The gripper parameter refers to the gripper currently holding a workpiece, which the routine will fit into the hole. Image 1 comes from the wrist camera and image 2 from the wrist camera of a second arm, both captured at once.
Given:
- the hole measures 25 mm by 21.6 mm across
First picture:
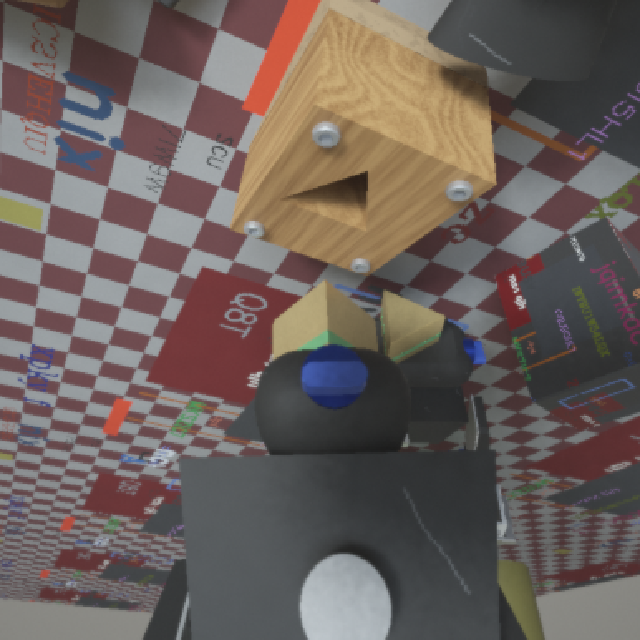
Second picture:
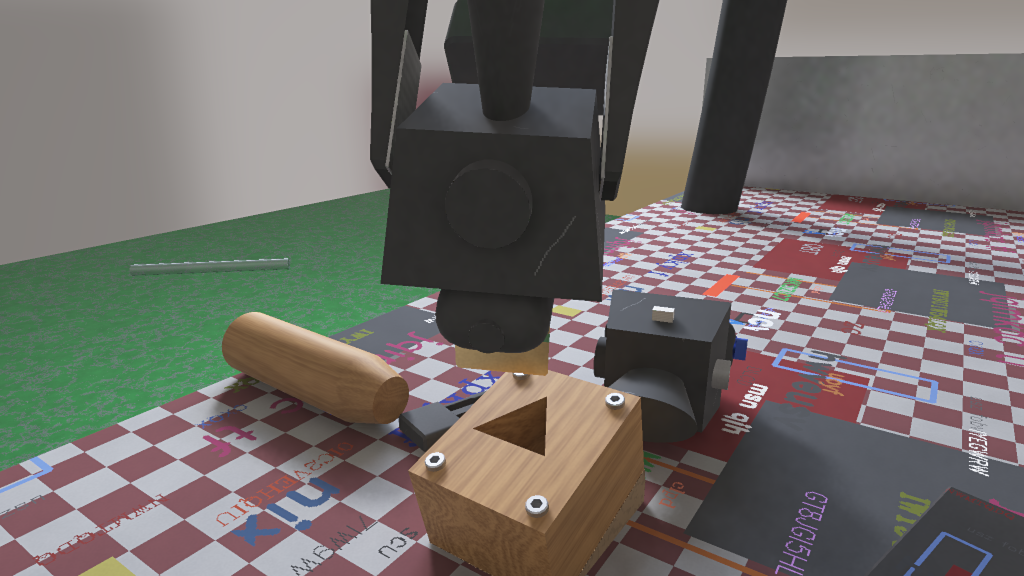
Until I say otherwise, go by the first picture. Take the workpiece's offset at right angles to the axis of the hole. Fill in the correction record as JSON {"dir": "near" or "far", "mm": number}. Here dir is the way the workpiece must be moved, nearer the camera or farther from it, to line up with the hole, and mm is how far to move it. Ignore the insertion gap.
{"dir": "near", "mm": 2.4}
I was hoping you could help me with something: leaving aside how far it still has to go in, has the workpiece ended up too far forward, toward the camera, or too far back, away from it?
back
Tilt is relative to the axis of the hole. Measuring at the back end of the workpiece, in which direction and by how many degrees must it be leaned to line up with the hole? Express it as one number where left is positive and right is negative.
+8°
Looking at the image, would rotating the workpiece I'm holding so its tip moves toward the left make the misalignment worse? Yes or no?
Yes
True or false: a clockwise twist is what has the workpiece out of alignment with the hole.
False
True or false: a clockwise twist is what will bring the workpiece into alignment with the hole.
True
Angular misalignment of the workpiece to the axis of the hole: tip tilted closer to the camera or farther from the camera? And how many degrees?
farther, 1°
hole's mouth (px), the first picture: [337, 202]
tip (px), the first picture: [324, 306]
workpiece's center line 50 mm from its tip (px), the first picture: [337, 579]
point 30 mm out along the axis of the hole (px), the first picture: [324, 317]
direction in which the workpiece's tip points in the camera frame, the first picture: [-0.02, -0.85, 0.52]
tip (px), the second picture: [505, 356]
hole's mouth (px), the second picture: [521, 425]
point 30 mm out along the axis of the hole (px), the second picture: [506, 340]
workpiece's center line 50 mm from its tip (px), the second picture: [506, 177]
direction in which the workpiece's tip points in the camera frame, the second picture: [-0.01, 0.86, 0.51]
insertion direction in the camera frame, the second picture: [0.14, 0.86, 0.49]
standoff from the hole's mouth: 26.6 mm
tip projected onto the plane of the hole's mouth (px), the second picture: [518, 431]
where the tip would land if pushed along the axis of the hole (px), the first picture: [335, 207]
